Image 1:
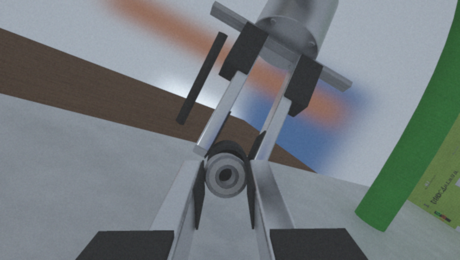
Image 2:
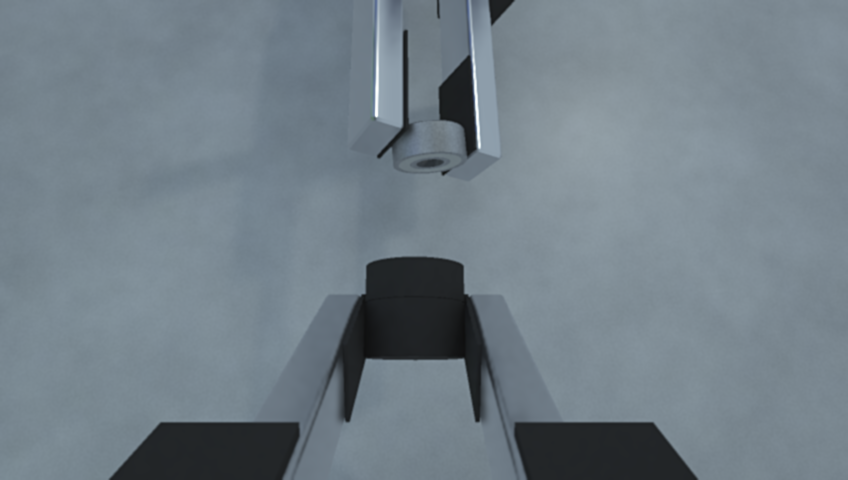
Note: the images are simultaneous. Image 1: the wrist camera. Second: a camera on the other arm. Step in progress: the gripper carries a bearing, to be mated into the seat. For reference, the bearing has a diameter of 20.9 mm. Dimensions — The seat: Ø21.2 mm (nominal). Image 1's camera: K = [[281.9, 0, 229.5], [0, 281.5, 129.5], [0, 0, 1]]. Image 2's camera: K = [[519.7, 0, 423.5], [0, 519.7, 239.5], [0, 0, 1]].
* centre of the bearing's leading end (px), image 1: (224, 173)
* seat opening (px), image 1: (227, 166)
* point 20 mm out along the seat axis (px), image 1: (229, 174)
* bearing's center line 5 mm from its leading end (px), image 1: (225, 175)
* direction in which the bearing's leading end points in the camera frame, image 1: [-0.18, -0.03, 0.98]
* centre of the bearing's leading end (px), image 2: (430, 163)
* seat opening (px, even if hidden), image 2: (415, 267)
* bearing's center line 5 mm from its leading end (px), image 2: (428, 146)
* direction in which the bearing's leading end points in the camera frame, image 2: [0.09, 0.99, -0.14]
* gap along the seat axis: 29.8 mm
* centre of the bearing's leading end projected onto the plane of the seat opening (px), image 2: (430, 266)
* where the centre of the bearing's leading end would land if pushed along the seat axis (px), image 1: (223, 161)
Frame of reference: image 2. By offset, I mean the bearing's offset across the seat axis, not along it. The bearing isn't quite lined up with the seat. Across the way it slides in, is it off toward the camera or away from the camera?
toward
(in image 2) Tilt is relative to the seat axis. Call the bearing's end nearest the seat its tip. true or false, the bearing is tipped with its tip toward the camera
false
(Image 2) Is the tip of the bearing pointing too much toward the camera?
No
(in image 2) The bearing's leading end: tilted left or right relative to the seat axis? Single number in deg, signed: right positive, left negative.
5
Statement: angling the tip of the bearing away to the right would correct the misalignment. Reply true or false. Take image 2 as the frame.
false
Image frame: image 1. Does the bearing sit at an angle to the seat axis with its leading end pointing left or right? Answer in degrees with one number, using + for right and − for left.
-8
